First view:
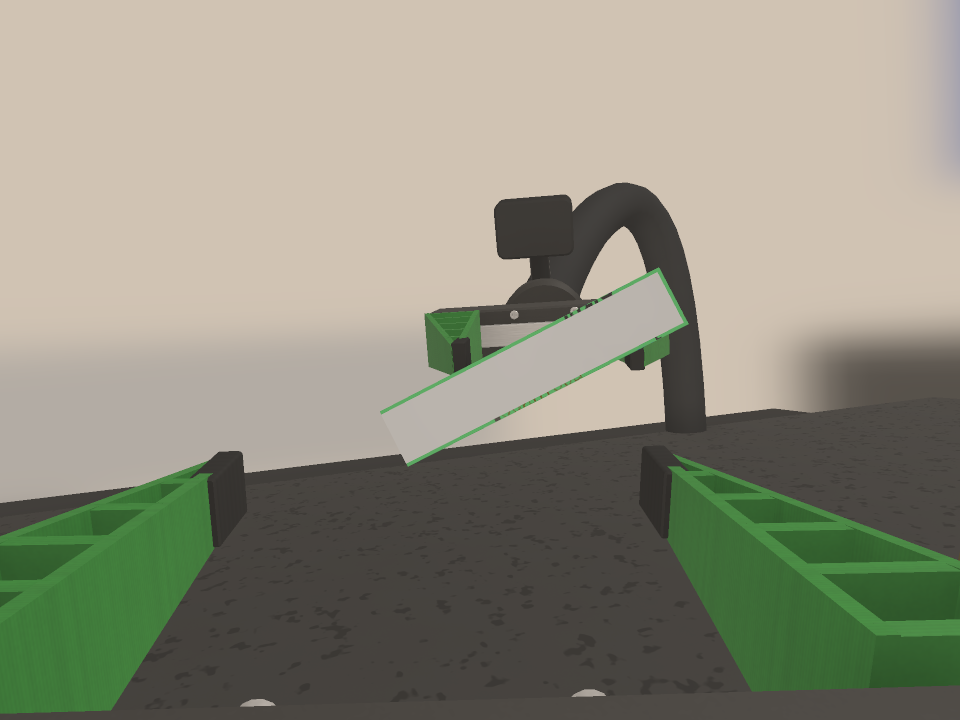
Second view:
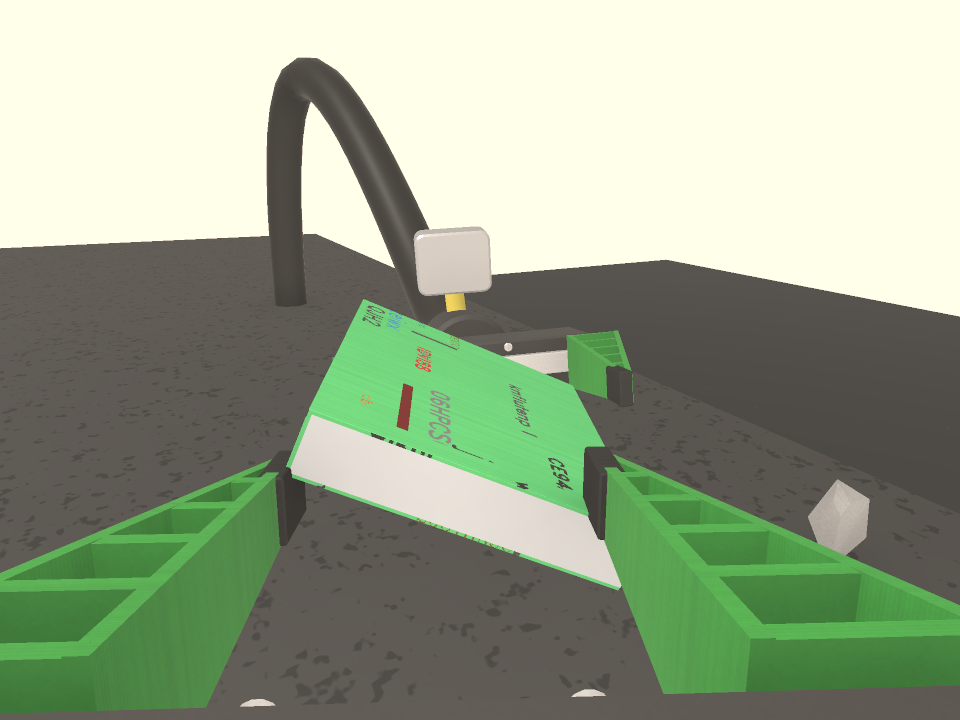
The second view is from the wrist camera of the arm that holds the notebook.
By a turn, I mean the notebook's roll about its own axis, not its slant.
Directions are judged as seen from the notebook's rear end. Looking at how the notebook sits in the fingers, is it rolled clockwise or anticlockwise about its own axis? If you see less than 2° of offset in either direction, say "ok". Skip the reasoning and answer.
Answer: Clockwise
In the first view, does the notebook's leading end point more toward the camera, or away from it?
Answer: Toward
